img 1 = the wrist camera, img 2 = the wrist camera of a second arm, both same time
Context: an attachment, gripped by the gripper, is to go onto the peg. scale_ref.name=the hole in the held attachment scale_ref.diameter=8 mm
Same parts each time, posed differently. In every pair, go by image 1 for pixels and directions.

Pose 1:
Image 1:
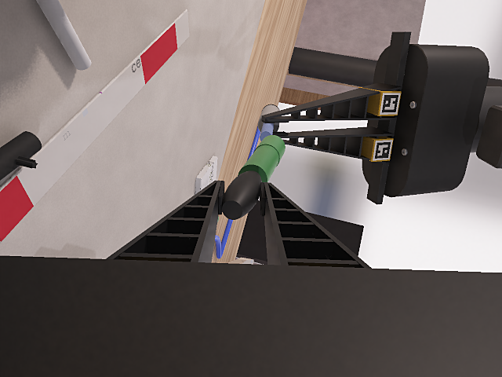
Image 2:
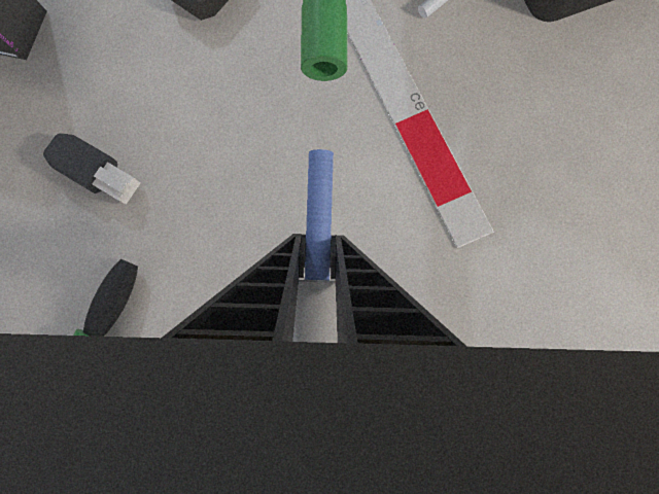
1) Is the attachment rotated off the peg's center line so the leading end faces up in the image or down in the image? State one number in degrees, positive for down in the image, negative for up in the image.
-1
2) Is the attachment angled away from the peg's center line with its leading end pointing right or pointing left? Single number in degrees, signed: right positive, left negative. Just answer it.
8

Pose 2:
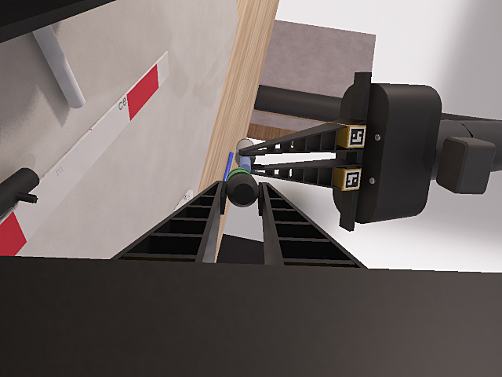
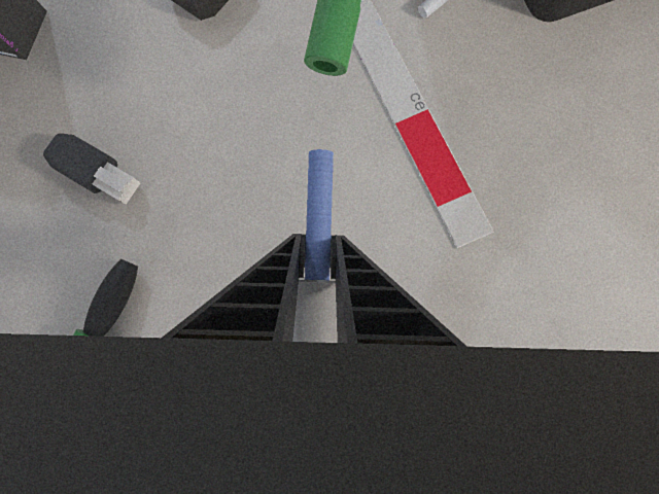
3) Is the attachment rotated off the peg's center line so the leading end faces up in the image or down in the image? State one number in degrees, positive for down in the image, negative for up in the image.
11
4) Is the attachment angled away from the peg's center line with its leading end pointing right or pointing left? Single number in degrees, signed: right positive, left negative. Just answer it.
-2

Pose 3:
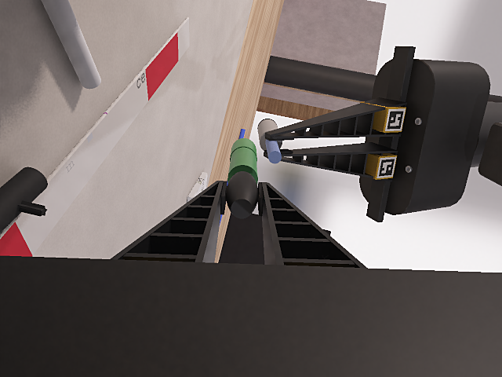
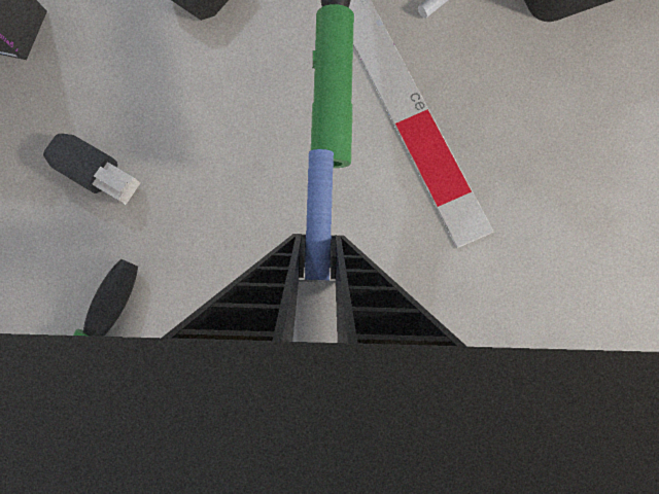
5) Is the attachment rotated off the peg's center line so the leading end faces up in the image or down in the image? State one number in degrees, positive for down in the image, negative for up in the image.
0
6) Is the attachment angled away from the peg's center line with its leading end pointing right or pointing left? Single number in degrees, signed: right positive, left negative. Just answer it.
0
